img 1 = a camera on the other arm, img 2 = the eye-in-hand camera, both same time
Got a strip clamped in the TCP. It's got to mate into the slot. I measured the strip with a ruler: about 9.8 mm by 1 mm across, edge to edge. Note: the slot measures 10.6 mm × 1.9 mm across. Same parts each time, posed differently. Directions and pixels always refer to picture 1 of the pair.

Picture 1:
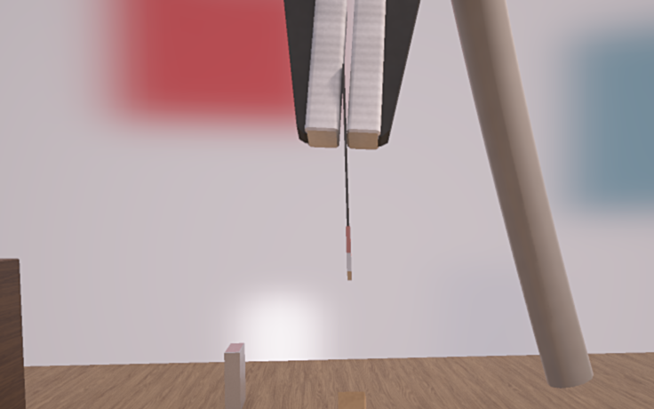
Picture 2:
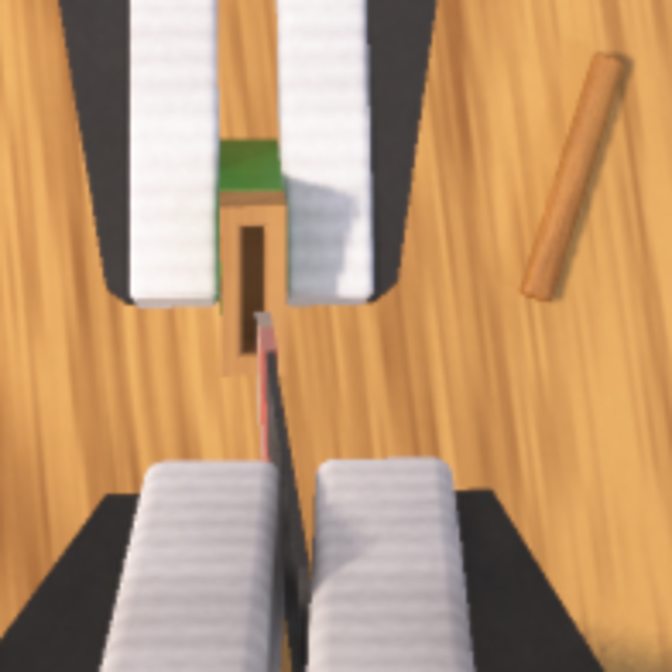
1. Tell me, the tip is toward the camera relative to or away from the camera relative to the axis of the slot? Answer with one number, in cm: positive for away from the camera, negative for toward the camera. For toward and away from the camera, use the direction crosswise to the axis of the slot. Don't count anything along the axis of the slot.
-0.14
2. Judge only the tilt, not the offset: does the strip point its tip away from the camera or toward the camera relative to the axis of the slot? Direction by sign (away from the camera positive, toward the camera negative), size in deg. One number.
3
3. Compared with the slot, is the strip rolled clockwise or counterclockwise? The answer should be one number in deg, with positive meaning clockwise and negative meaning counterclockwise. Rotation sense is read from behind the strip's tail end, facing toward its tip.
-1
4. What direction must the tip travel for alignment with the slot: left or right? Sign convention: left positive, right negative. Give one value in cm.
-0.04
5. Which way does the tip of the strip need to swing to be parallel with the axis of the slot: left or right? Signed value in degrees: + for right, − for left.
-1
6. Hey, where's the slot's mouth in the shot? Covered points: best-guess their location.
[352, 394]

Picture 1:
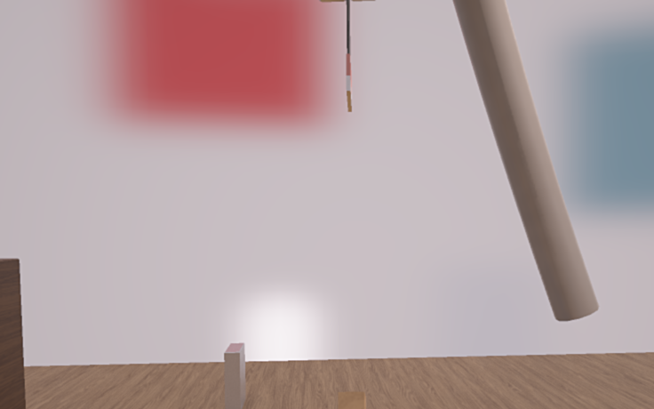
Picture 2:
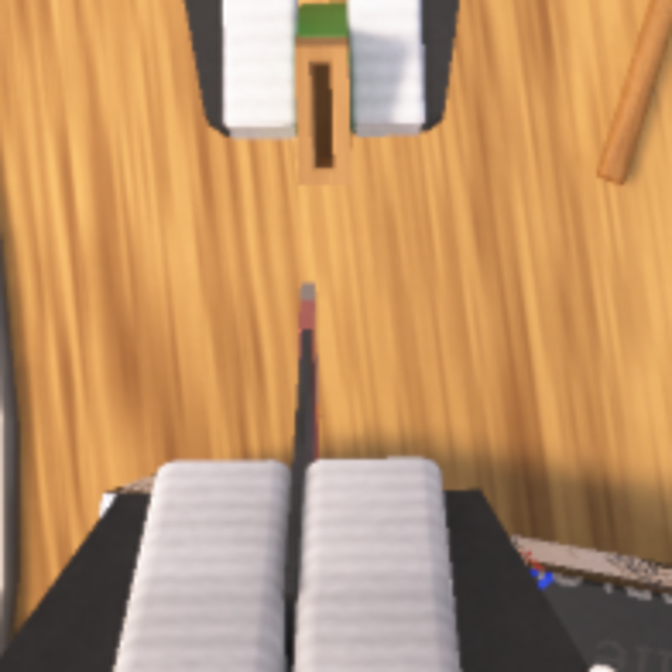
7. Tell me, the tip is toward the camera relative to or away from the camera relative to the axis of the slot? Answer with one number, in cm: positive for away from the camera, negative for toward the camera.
0.00
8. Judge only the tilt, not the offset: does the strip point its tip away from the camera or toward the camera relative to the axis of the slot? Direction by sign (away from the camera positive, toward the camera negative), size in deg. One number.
0
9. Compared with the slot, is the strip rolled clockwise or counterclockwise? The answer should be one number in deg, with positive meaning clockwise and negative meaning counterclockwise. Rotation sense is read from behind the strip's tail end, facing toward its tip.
0
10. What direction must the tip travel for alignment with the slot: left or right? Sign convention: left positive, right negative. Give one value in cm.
0.00
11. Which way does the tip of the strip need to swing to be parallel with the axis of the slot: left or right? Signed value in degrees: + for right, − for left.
0
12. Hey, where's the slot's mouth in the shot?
[352, 394]

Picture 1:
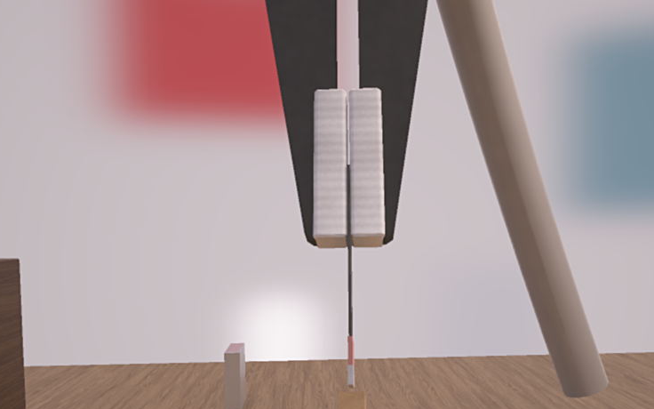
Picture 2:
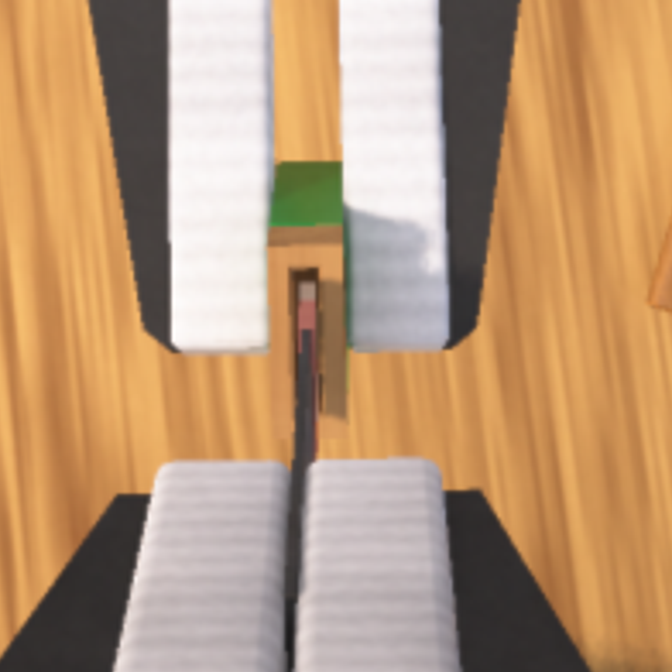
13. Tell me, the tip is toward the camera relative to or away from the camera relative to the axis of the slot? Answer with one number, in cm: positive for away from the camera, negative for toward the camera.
0.00
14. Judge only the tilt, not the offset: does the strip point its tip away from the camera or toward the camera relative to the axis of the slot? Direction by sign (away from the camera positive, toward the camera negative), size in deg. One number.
0
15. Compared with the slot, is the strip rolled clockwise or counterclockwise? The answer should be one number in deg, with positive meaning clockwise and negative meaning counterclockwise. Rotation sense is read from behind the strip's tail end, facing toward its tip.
0
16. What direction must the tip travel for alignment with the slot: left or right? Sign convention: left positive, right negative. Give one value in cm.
-0.02
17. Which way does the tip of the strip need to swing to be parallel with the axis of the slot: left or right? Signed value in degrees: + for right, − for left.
0
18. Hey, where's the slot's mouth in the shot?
[352, 394]

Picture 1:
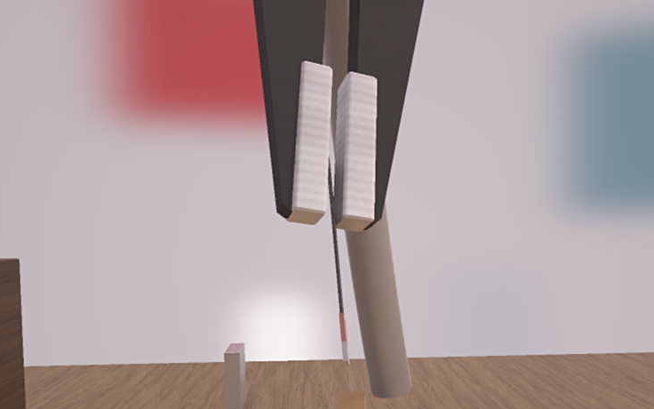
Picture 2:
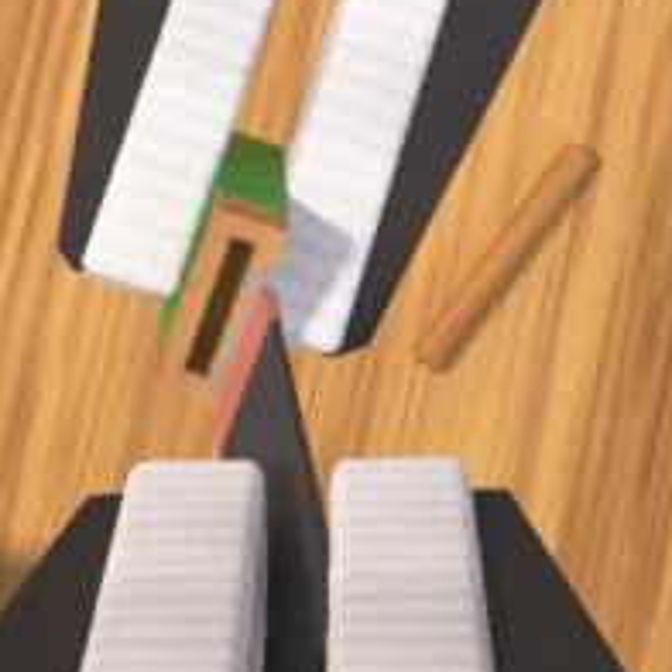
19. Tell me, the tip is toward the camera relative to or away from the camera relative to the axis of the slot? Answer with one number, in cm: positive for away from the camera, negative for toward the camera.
-0.10
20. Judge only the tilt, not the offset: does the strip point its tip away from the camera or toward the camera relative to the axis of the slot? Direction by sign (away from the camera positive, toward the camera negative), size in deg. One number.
0
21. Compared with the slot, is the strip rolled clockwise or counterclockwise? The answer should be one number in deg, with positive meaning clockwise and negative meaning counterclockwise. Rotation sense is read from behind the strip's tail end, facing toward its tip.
0
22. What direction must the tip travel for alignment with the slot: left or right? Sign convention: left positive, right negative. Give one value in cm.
-0.12
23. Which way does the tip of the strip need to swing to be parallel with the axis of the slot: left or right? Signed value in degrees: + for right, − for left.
-5
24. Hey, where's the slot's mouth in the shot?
[352, 394]
